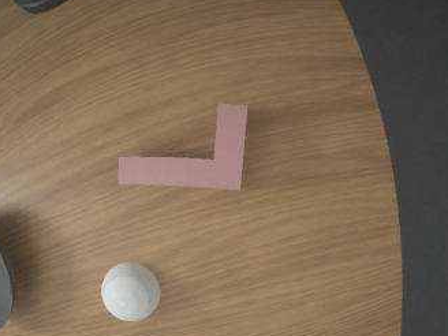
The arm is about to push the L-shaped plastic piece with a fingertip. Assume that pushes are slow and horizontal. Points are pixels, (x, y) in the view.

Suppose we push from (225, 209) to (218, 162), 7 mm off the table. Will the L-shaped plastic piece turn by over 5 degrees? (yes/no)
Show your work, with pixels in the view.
In the view, it goes mostly up.
The center of mass is at (196, 159).
The push's line passes right of the center of mass.
Pushing up, right of the center of mass, turns it counterclockwise.
Answer: yes
